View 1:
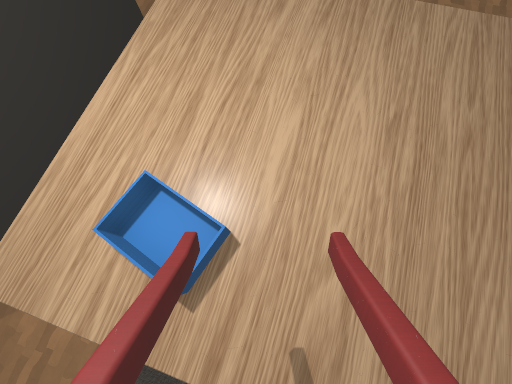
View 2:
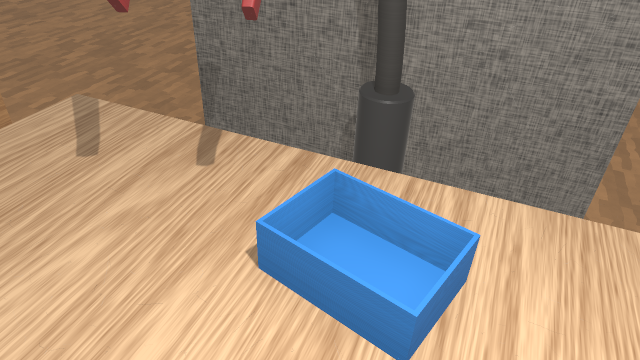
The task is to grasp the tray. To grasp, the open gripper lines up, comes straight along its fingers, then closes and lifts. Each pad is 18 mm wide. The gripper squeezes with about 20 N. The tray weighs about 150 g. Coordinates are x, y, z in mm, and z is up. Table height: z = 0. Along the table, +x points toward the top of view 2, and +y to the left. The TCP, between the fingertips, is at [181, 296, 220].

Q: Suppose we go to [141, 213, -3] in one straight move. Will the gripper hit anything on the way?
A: Yes
